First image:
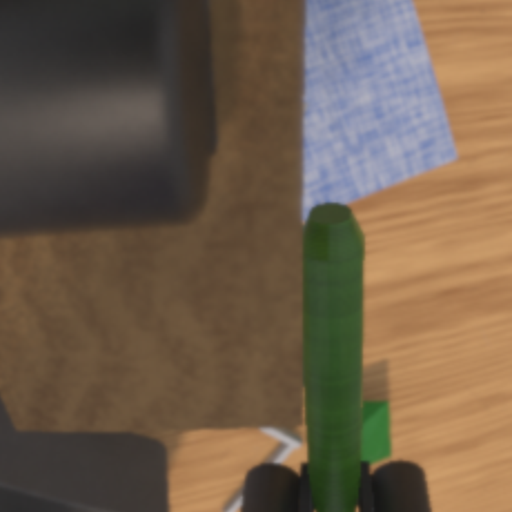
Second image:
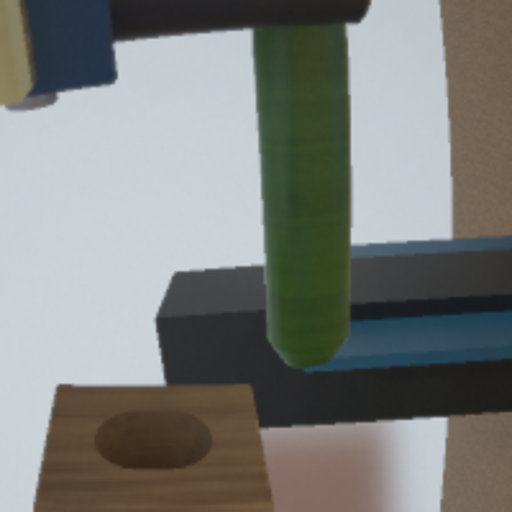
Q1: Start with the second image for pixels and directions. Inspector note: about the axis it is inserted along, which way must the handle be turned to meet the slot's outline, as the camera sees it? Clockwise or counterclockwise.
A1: clockwise

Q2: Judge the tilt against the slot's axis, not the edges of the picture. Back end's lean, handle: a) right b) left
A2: b

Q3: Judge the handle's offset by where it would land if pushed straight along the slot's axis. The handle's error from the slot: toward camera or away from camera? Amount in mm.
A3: Away from camera, 21 mm.

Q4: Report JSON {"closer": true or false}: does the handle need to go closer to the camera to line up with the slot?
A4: {"closer": true}

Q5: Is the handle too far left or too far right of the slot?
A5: right

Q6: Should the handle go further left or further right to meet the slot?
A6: left

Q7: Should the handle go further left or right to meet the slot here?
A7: left
